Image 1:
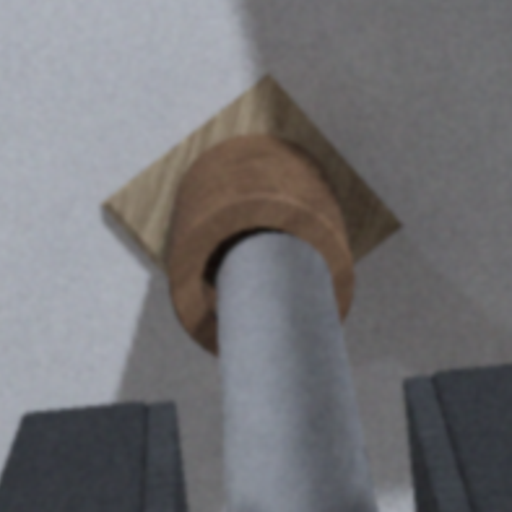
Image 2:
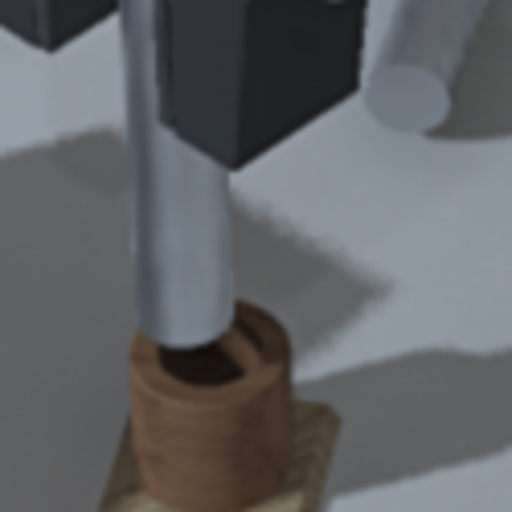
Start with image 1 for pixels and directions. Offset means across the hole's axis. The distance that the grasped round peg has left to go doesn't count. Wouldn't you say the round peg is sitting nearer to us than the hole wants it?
Yes
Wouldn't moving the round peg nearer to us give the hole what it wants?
No
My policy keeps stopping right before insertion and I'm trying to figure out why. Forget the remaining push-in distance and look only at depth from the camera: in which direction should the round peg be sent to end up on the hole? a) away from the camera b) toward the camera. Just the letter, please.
a
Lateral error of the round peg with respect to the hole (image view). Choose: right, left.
Right
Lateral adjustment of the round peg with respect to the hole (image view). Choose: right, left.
Left
